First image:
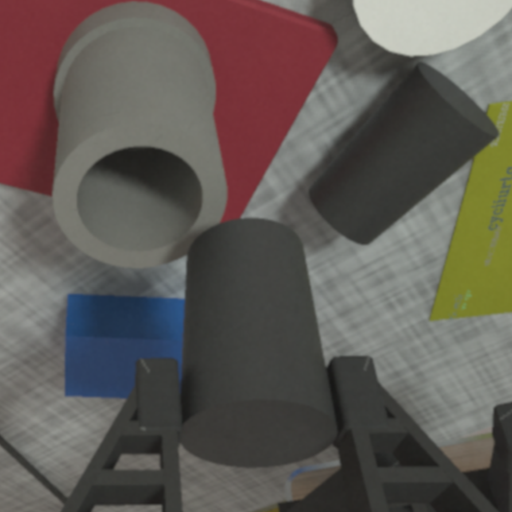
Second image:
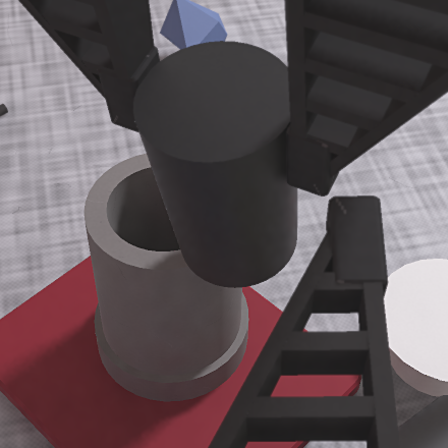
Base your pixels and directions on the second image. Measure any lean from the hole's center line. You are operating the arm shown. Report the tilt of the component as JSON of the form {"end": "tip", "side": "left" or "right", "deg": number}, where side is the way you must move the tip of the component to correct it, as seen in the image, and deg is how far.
{"end": "tip", "side": "left", "deg": 7}
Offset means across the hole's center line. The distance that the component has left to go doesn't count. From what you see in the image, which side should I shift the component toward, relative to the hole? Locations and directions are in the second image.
The left
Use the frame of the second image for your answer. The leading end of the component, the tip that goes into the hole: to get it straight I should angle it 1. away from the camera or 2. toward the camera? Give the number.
2
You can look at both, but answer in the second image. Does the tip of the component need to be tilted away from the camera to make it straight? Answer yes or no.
no
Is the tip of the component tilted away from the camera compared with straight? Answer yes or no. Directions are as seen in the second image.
yes
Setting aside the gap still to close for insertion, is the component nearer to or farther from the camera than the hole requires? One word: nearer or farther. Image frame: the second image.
nearer
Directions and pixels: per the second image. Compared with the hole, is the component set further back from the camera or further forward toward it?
Further forward
